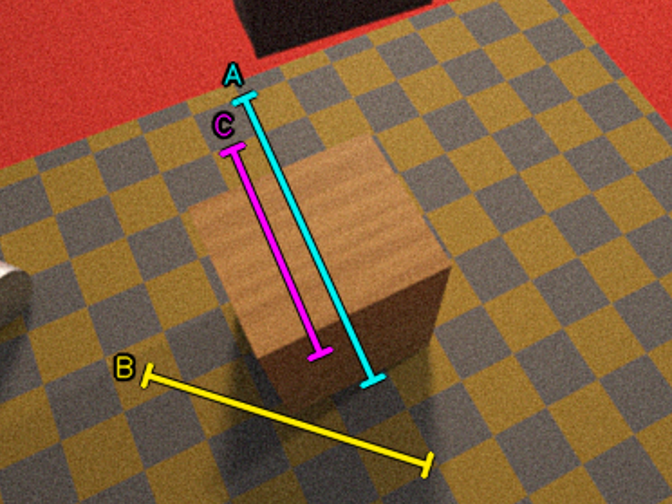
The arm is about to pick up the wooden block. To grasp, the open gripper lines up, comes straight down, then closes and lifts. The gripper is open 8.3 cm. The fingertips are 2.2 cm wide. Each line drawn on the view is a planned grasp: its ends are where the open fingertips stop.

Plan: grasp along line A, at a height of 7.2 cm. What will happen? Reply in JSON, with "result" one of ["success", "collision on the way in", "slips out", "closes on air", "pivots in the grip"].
{"result": "closes on air"}
